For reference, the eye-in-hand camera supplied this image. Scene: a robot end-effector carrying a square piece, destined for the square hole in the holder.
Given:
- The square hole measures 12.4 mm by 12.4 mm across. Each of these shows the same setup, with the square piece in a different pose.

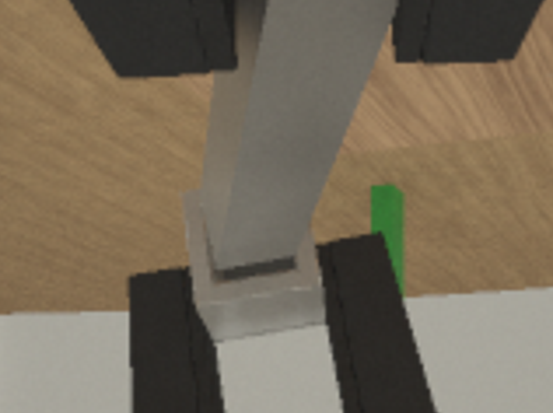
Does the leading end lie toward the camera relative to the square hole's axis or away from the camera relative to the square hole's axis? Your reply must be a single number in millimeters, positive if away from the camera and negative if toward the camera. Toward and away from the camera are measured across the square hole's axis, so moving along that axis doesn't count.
0.0
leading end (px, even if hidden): x=247, y=227
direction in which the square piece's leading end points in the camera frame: [-0.14, 0.41, 0.90]

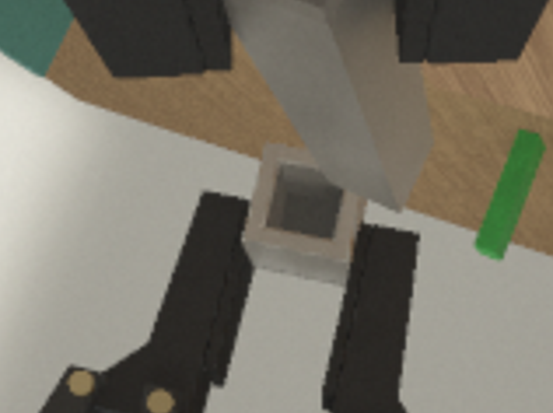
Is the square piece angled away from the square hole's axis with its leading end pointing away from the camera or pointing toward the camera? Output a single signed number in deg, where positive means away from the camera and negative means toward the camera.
4
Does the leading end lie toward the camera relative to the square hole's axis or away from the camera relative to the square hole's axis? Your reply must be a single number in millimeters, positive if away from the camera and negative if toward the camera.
-3.1
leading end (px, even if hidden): x=381, y=164
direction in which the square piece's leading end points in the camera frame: [0.18, 0.25, 0.95]

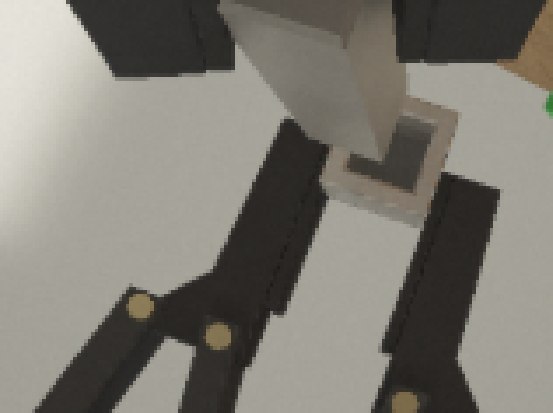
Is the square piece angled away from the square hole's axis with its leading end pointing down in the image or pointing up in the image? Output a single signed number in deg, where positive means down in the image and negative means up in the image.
-2
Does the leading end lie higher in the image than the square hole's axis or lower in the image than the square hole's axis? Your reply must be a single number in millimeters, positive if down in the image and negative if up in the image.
-1.7
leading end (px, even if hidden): x=358, y=114
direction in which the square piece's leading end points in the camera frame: [0.12, 0.12, 0.98]

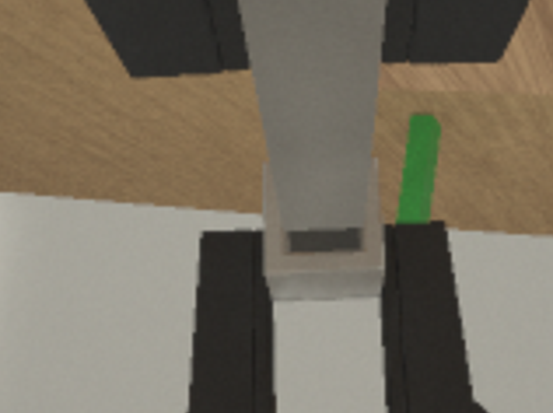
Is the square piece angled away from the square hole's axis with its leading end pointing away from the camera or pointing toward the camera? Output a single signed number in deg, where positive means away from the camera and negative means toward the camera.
1
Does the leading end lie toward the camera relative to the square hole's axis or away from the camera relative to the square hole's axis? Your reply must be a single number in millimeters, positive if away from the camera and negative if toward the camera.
0.1
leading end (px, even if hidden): x=322, y=192
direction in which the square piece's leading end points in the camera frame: [0.03, 0.33, 0.94]

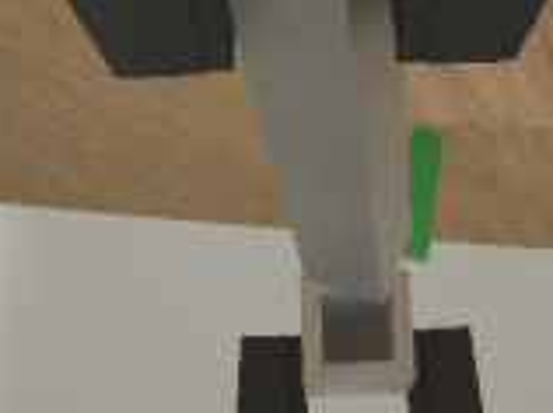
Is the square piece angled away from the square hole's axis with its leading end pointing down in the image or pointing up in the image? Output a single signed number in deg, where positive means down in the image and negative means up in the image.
9
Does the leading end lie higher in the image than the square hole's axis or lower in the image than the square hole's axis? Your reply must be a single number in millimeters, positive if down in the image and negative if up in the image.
-4.9
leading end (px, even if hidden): x=359, y=258
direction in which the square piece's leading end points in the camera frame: [0.12, 0.49, 0.86]

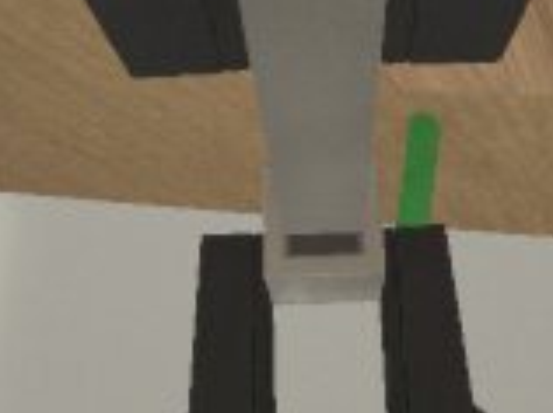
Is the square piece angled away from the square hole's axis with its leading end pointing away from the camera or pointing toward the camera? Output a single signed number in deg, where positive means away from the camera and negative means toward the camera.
0
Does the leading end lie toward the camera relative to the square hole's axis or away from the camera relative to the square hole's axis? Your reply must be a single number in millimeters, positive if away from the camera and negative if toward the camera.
0.0
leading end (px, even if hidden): x=321, y=196
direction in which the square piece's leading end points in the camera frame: [0.03, 0.34, 0.94]

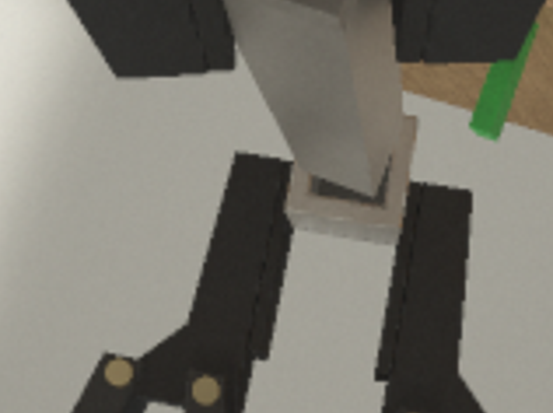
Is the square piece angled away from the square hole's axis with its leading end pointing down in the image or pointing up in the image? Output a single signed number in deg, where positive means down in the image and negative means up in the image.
1
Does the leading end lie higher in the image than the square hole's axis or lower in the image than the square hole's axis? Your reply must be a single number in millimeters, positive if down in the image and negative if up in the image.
0.1
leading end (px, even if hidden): x=352, y=148
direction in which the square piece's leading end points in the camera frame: [0.11, 0.21, 0.97]

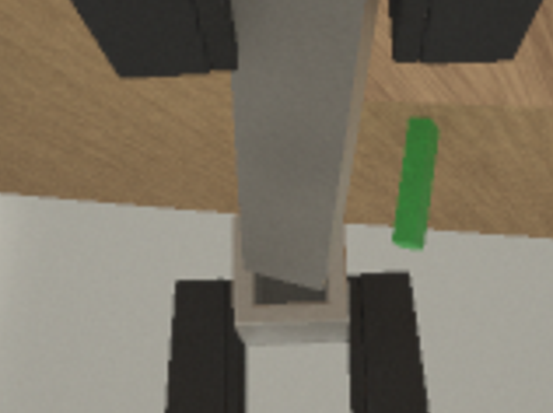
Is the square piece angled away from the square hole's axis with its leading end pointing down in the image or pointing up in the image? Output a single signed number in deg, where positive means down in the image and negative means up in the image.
8
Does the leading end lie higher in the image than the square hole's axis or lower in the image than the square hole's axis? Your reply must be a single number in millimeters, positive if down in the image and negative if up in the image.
1.9
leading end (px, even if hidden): x=293, y=245
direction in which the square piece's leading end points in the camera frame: [-0.03, 0.46, 0.89]
